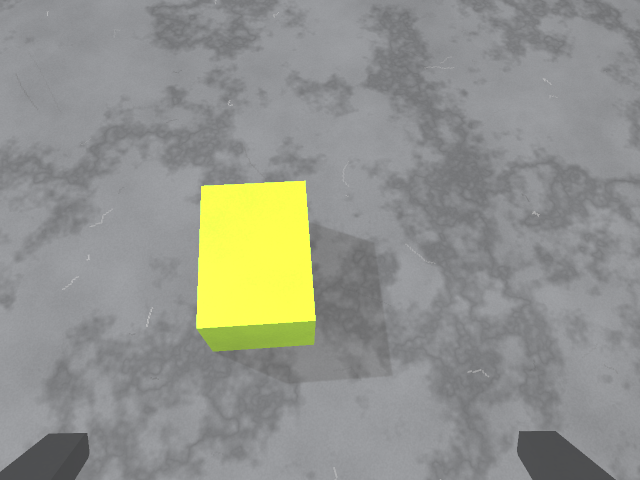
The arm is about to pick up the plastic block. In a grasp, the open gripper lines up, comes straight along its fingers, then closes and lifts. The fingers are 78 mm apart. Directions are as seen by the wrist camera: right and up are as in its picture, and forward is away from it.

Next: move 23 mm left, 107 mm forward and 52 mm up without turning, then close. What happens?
It's held firmly, and lifts cleanly.

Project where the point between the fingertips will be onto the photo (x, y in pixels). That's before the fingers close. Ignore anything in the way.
(256, 203)

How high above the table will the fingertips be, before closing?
32 mm

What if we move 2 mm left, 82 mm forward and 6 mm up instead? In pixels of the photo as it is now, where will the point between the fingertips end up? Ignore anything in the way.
(307, 328)
